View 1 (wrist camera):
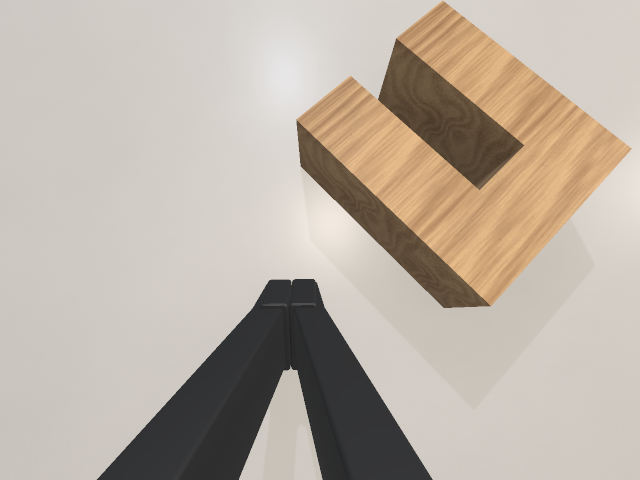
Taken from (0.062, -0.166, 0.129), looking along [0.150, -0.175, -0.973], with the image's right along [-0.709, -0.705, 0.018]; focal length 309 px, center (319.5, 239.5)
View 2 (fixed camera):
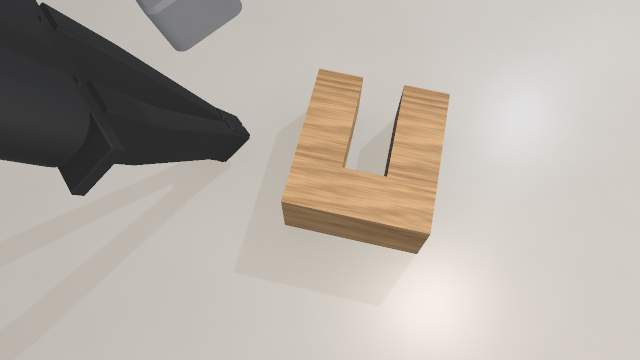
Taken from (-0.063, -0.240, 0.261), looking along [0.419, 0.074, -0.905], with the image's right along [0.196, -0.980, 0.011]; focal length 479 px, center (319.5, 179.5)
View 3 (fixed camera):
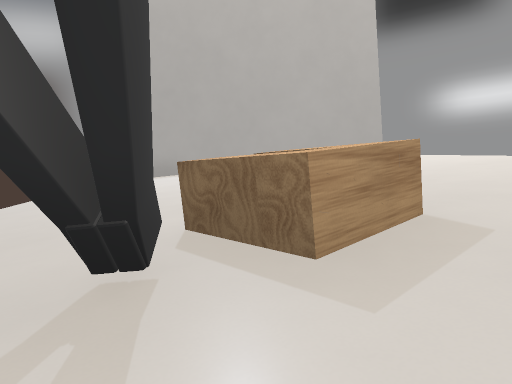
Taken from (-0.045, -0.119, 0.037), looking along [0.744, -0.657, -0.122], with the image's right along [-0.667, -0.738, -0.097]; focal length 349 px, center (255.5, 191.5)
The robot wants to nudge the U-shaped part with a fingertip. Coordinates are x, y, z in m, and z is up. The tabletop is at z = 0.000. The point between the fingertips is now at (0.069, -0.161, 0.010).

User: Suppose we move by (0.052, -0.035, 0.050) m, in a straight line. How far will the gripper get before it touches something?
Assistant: All the way
